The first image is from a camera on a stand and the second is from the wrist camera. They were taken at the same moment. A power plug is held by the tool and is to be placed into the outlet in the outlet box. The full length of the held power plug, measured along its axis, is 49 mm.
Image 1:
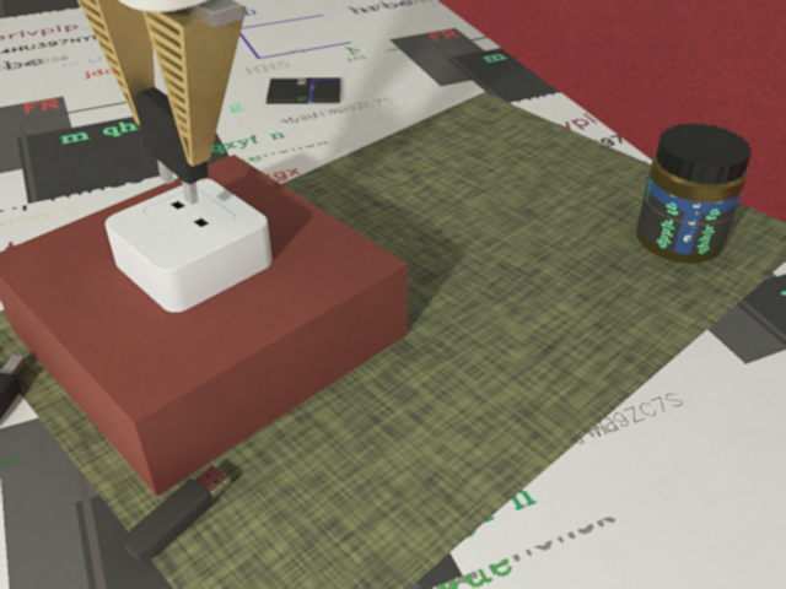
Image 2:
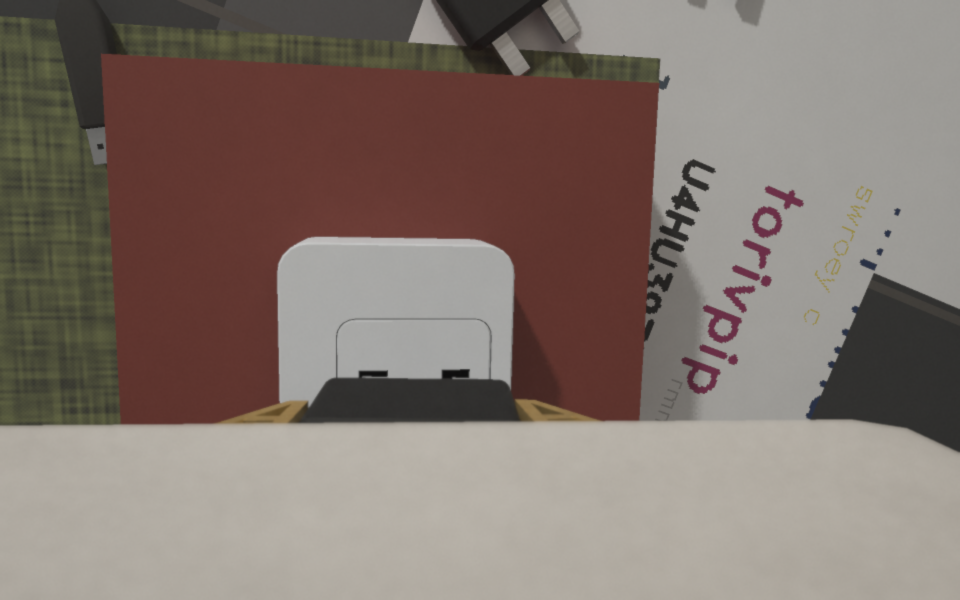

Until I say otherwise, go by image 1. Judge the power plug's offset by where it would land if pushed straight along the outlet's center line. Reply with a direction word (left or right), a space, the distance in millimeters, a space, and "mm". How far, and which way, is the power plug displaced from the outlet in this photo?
left 2.6 mm
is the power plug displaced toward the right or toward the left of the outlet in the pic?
toward the left
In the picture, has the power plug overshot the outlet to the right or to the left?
It has overshot to the left.
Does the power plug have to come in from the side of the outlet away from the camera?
No
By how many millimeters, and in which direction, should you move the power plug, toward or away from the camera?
0.7 mm away from the camera
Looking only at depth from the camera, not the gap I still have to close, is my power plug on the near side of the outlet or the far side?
It's on the near side.
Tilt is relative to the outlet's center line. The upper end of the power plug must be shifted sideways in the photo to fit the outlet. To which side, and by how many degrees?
Left, 3°
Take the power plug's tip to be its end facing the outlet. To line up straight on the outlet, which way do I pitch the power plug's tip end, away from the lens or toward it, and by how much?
Toward the lens, 5°
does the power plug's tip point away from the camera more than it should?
yes
